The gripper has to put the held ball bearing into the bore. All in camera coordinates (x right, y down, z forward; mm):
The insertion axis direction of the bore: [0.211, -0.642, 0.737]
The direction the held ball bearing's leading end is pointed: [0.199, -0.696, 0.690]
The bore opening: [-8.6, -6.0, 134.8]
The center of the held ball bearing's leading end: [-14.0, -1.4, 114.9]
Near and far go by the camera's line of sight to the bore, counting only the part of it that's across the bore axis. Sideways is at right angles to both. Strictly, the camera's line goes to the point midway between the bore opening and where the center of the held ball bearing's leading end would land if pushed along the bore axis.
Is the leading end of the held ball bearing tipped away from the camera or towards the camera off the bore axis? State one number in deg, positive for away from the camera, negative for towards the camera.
-4

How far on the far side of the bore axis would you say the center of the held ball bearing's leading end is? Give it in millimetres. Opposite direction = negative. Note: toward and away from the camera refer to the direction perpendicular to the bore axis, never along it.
-8.4

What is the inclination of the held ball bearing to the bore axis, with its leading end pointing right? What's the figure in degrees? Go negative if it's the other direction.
-2

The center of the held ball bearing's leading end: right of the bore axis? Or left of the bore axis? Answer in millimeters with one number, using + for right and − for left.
-4.8
